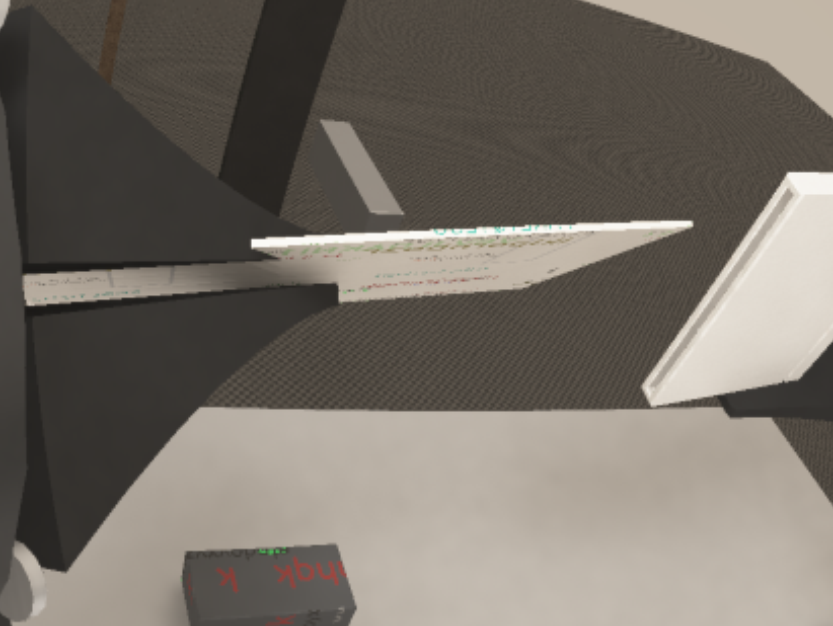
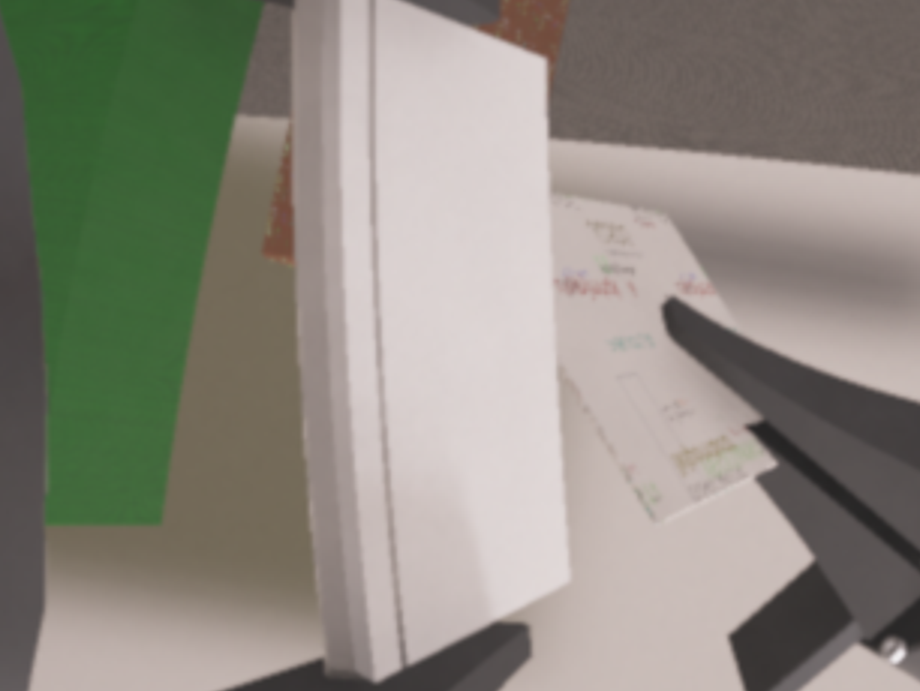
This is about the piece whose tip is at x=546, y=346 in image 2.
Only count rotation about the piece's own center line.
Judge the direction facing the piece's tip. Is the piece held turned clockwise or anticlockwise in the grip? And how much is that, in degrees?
clockwise, 9 degrees
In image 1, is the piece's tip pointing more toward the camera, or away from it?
away
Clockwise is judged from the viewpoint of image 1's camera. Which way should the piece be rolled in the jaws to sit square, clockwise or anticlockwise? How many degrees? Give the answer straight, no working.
clockwise, 9 degrees
